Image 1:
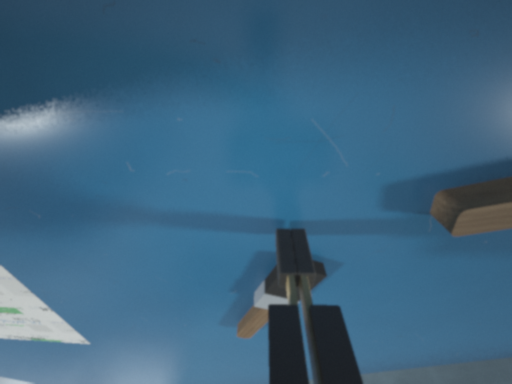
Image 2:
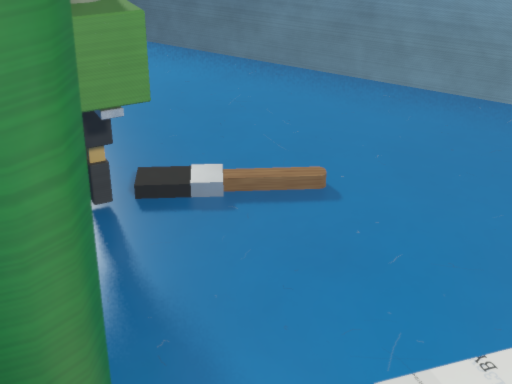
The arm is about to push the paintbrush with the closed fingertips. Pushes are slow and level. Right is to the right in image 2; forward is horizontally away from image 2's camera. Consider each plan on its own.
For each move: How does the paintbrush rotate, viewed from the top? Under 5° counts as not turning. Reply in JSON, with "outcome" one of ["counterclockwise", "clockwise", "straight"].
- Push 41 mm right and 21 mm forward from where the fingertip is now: {"outcome": "straight"}
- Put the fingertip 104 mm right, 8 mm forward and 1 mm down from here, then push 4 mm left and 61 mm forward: {"outcome": "counterclockwise"}
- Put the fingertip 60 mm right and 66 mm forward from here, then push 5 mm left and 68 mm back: {"outcome": "counterclockwise"}
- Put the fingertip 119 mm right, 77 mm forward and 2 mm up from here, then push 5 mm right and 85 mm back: {"outcome": "clockwise"}
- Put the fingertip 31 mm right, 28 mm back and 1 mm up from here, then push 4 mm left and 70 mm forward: {"outcome": "clockwise"}
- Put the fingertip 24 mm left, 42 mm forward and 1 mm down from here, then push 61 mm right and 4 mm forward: {"outcome": "straight"}
